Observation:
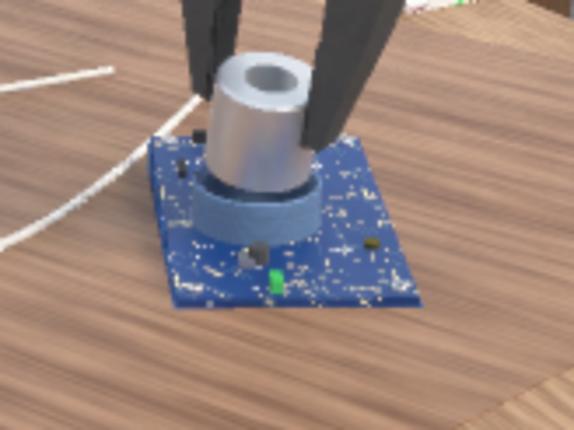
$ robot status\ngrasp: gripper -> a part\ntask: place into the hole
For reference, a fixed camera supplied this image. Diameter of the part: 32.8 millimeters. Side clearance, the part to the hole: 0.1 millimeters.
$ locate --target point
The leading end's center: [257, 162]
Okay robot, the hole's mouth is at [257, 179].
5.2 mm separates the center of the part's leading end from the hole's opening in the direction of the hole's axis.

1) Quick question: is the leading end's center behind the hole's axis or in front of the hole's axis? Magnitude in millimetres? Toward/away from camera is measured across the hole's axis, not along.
Unclear from this view: probably between 4.0 mm in front and 8.0 mm behind. I'd look again from closer, or from another side.
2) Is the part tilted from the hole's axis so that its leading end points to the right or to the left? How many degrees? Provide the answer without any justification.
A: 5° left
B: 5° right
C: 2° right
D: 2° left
A
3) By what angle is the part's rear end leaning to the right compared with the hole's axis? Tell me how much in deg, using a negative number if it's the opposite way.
5
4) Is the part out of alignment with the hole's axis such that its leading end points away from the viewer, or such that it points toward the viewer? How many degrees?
10° away
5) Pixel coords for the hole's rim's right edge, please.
[311, 181]
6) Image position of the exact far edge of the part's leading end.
[259, 133]
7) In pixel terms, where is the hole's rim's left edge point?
[203, 176]
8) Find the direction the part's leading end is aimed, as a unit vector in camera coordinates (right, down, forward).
[-0.14, 0.81, 0.57]
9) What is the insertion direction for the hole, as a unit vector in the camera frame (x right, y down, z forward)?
[-0.05, 0.91, 0.42]
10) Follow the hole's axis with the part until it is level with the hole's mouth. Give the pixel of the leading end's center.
[257, 178]
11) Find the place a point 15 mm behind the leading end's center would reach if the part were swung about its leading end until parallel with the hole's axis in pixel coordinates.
[259, 116]
